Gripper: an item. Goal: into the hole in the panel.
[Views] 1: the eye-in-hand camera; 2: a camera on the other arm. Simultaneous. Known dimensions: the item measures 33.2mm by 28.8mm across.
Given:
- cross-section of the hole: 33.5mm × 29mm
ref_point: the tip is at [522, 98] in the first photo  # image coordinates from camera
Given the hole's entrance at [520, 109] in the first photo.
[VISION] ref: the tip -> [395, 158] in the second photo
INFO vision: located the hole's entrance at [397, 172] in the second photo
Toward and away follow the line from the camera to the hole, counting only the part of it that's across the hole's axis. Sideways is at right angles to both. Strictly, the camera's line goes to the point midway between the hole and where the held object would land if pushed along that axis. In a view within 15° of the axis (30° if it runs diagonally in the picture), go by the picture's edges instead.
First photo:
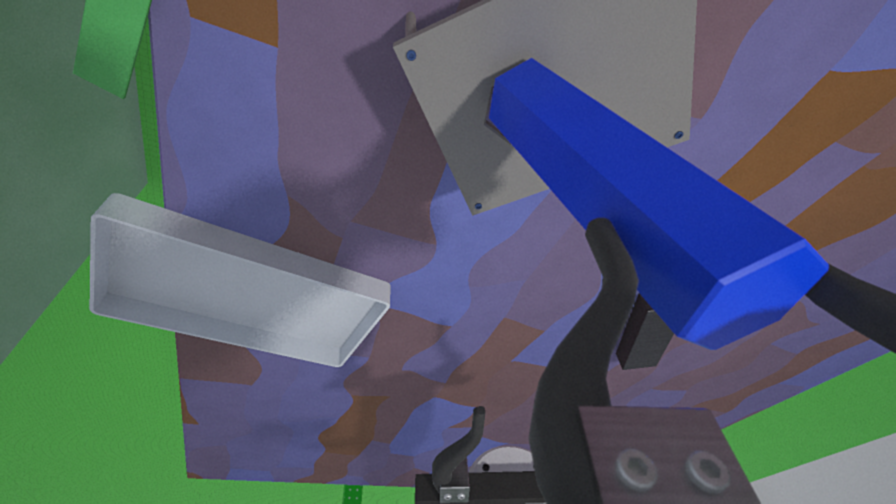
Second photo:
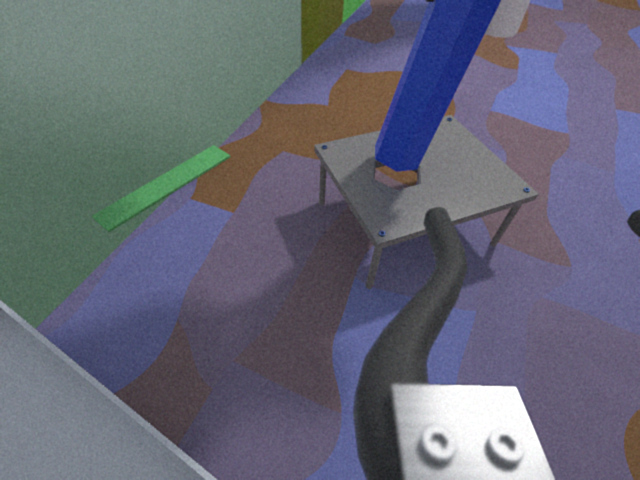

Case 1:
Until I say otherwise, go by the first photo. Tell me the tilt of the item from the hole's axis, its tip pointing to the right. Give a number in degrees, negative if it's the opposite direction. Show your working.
Tip at [522, 98]
50 mm back along its center line: [579, 149]
If it were straight, that would be at [551, 160]
The difference has a component of 30.1 px to the right
At about 3.1 px/mm, that's 30.1 / 3.1 = 9.7 mm
Its back end leans asin(9.7 / 50) = 11° that way, so its tip points to the left
Answer: -11
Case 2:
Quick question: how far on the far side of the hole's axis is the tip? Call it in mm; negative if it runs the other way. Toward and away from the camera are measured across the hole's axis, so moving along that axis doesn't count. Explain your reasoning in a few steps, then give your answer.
The first photo: tip at [522, 98], hole at [520, 109]
The second photo: tip at [395, 158], hole at [397, 172]
Let g be the gap along the axis, d the offset away from the first photo's camera, and s the offset to the right in the first photo
s ≈ 2.8 mm
In the first photo it looks -4.0 mm out along the axis: 0.48 g + 0.88 d - 0.01 s = -4.0
In the second photo it looks 8.6 mm out along the axis: 0.78 g - 0.43 d + 0.45 s = 8.6
Solving: g = 5.3 mm, d = -7.4 mm
Answer: -7.4
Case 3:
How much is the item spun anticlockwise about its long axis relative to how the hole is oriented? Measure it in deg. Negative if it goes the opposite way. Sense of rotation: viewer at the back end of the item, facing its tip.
+2
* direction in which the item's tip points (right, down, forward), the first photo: [-0.26, -0.63, 0.73]
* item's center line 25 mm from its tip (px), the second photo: [409, 125]
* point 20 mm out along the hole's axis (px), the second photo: [403, 147]
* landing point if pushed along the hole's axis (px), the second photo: [393, 164]
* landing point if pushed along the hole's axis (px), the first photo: [519, 93]
